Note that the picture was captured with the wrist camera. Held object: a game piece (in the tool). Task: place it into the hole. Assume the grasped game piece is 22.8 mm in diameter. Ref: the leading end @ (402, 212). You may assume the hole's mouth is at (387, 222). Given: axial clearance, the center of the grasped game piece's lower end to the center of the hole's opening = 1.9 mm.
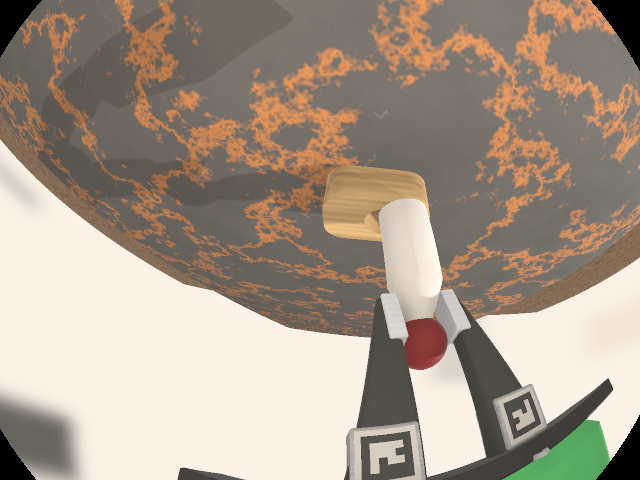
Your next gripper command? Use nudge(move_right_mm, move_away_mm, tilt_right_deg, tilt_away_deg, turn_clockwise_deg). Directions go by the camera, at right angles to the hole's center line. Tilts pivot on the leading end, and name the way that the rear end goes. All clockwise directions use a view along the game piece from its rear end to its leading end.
nudge(-7.6, 11.1, -8, -1, 0)
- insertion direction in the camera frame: [0.15, -0.88, 0.44]
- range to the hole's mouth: 11.8 cm
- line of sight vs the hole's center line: 57.1°
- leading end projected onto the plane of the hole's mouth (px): (402, 209)
